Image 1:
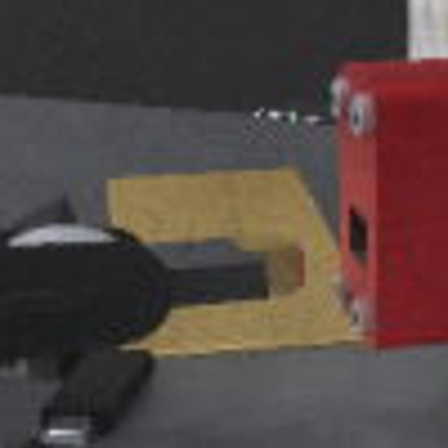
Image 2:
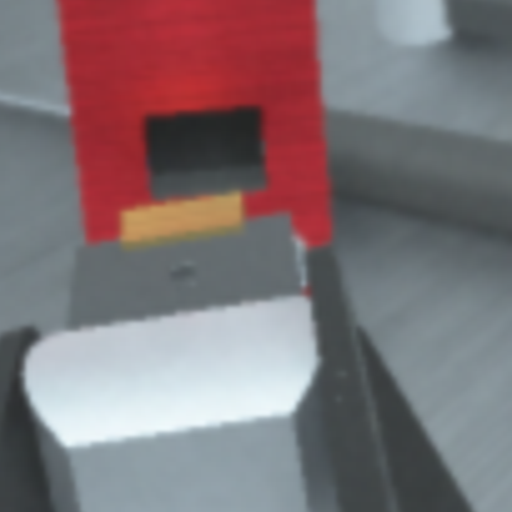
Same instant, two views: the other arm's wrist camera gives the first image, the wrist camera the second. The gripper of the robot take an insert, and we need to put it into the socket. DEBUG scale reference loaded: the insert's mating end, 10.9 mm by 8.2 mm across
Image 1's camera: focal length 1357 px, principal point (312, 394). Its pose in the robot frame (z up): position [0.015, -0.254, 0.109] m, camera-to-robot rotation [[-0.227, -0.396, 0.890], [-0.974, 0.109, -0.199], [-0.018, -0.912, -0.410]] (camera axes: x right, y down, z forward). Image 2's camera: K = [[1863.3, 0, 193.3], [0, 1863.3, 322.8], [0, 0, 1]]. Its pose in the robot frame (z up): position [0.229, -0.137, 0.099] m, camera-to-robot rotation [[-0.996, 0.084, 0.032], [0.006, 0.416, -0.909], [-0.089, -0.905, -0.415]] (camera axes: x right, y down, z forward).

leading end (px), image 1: (298, 262)
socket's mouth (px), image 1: (358, 237)
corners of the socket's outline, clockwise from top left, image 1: (349, 202), (367, 222), (367, 273), (349, 252)
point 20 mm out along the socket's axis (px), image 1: (243, 247)
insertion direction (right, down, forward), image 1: [0.97, -0.11, 0.20]
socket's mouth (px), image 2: (205, 153)
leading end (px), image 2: (189, 231)
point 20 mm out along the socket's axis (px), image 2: (208, 228)
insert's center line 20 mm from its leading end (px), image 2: (189, 319)
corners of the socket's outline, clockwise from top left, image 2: (141, 114), (261, 104), (268, 190), (150, 201)
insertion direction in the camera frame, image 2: [-0.01, -0.42, 0.91]
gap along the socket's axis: 10.1 mm
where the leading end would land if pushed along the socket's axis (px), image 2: (188, 193)
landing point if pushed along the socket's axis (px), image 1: (355, 256)
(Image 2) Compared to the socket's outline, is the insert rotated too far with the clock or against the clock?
against
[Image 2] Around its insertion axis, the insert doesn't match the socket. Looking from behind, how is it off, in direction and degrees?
Counter-clockwise by 4°
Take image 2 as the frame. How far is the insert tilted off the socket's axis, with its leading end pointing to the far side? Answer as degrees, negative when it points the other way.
0
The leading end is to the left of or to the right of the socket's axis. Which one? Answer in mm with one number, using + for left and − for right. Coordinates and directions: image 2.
1.8
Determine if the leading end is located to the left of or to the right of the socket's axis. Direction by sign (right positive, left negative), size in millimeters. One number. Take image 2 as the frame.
-1.8
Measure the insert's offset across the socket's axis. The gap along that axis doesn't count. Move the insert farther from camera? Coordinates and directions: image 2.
No
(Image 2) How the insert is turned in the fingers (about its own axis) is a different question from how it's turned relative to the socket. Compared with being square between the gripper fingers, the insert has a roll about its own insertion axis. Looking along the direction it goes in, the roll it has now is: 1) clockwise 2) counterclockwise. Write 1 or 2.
1
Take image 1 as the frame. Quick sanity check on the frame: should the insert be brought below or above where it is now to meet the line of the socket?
Above
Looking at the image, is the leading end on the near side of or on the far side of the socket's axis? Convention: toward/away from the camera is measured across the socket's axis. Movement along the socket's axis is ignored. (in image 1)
far side
